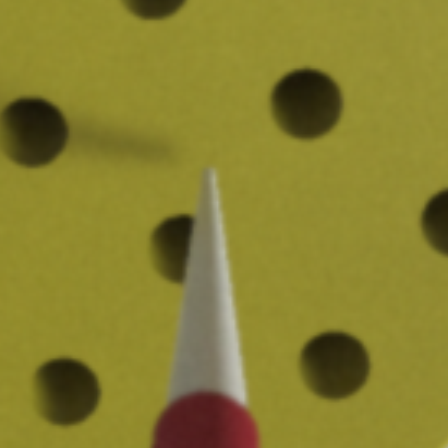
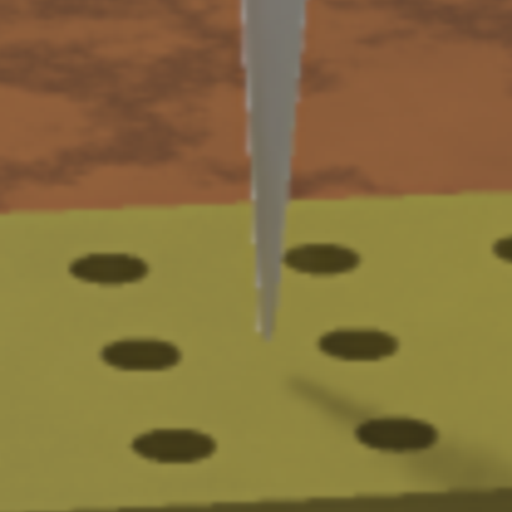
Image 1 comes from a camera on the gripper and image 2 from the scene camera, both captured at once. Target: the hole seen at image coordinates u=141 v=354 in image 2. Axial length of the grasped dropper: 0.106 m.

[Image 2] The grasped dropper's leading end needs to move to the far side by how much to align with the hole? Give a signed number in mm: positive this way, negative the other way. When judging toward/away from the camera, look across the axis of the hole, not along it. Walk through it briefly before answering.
Image 2: tip at [267, 337], hole at [141, 354]
Image 1: tip at [208, 173], hole at [306, 104]
Let g be the gap along the axis, d the offset away from image 2's camera, and s the offset to the right in image 2
s ≈ 11.2 mm
In image 2 it looks 1.7 mm out along the axis: 0.91 g + 0.41 d = 1.7
In image 1 it looks 5.1 mm out along the axis: 0.43 g + 0.75 d + 0.5 s = 5.1
Solving: g = 2.9 mm, d = -2.3 mm
So: 2.3

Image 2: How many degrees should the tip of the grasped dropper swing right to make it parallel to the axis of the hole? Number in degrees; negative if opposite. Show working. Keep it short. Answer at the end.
Tip at [267, 337]
30 mm back along its center line: [273, 24]
If it were straight, that would be at [273, 24]
The difference has a component of 0.0 px right
At about 11.51 px/mm, that's 0.0 / 11.51 = 0.0 mm
Its back end leans asin(0.0 / 30) = 0° that way
So: 0

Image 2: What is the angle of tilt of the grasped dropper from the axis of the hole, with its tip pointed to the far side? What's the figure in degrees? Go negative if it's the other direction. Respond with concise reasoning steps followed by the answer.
Tip at [267, 337]
30 mm back along its center line: [273, 24]
If it were straight, that would be at [273, 24]
The difference has a component of 0.0 px to the far side
At about 4.15 px/mm, that's 0.0 / 4.15 = 0.0 mm
Its back end leans asin(0.0 / 30) = 0° that way
So: 0

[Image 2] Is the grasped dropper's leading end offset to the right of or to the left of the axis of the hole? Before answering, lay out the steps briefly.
Tip at [267, 337], hole at [141, 354]
Gap along the axis ≈ 3.0 mm
Pushed straight in, it lands at [266, 367]
Its miss has a component of 125.5 px right
Scale that way ≈ 11.23 px/mm
Offset = 125.5 / 11.23 = 11.2 mm
So: Right
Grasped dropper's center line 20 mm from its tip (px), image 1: [207, 292]
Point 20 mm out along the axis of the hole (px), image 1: [321, 209]
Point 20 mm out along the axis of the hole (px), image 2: [143, 149]
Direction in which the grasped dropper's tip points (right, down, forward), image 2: [-0.04, 0.89, 0.44]
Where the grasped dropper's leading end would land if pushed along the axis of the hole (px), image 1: [208, 158]
